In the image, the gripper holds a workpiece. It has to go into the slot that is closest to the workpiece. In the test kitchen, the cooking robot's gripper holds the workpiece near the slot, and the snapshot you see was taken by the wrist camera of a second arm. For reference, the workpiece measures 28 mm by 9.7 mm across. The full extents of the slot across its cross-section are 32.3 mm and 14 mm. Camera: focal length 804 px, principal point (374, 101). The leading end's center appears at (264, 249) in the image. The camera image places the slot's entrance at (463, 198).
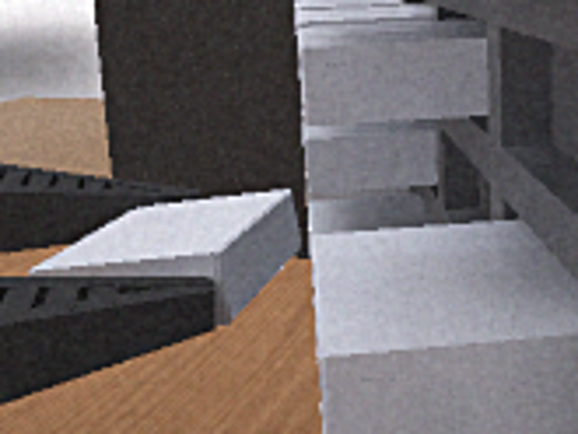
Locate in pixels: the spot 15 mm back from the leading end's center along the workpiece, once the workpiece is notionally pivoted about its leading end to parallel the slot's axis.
(157, 257)

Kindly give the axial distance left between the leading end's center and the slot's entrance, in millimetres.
29

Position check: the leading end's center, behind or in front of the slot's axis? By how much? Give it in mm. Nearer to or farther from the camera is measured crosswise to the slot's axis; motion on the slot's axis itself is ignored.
Can't tell exactly from this view: probably between 2 mm in front and 10 mm behind. A closer look or another angle would help.

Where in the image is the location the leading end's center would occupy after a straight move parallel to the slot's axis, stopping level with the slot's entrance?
(464, 234)

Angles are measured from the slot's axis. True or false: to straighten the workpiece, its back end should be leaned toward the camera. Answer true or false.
true

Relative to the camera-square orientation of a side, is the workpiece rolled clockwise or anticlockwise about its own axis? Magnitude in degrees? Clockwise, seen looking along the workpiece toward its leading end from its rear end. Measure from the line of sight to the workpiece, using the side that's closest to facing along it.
18.2° clockwise

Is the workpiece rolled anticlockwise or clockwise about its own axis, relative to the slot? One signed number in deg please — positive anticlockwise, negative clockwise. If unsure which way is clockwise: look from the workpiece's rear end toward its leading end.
1.9

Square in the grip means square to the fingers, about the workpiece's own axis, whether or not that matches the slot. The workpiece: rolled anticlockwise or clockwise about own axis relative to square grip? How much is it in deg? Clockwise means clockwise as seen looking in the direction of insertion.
5.3° anticlockwise

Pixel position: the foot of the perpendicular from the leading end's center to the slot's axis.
(262, 213)

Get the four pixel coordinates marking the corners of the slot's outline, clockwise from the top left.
(441, 128), (489, 182), (491, 289), (444, 210)

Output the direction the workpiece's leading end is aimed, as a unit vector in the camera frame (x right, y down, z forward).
[0.95, -0.14, -0.27]
